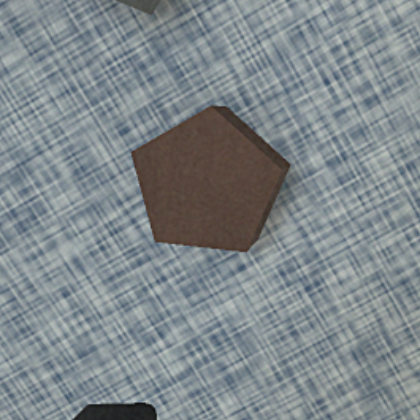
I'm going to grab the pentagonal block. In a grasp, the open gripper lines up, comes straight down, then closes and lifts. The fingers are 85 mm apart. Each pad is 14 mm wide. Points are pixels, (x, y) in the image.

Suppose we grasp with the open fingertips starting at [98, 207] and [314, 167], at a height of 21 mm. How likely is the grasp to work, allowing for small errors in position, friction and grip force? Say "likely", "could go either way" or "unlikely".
could go either way
